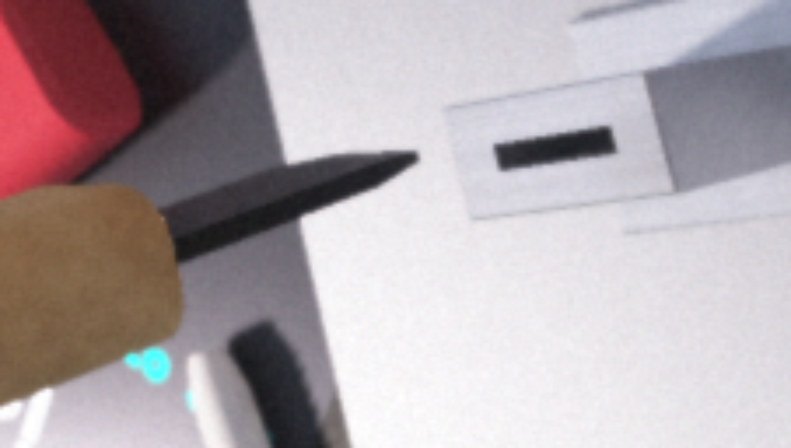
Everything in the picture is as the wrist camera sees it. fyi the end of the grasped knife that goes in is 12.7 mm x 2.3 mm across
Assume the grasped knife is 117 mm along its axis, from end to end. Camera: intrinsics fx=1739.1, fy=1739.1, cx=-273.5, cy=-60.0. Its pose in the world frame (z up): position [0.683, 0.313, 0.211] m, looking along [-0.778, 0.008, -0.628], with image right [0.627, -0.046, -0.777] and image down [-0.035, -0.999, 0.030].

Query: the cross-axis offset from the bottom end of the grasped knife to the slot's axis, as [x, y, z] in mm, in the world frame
[3.3, -2.1, 0.0]
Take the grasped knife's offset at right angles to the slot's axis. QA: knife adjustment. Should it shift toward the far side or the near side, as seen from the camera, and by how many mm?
Near side, 2.6 mm
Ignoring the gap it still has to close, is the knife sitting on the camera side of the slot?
No
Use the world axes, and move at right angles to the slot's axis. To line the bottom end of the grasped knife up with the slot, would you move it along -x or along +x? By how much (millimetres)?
3.3 mm +x
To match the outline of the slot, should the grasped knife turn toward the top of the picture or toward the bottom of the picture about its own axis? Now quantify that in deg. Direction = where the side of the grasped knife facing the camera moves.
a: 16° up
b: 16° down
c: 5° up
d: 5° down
c
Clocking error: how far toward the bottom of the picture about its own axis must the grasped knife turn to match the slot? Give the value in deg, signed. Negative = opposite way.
-5
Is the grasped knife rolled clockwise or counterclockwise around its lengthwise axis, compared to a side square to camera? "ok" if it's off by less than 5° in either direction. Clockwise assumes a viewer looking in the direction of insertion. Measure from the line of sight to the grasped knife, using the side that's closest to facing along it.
clockwise
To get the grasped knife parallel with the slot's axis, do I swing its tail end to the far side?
no
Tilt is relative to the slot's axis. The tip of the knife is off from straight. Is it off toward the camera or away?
toward
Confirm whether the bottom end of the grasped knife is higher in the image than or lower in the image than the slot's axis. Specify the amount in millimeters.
2.9 mm higher
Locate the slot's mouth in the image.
(553, 149)
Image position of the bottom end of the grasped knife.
(377, 157)
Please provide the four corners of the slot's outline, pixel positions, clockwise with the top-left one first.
(492, 144), (610, 124), (618, 153), (499, 172)
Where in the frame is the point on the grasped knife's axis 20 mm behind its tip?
(239, 208)
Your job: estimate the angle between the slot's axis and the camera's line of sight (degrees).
27
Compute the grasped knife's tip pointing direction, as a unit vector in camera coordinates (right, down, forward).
[0.84, -0.18, 0.51]
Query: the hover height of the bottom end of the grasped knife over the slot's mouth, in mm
29.9
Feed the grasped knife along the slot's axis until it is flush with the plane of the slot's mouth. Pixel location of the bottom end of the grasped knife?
(523, 128)
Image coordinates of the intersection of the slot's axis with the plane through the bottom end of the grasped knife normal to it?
(409, 180)
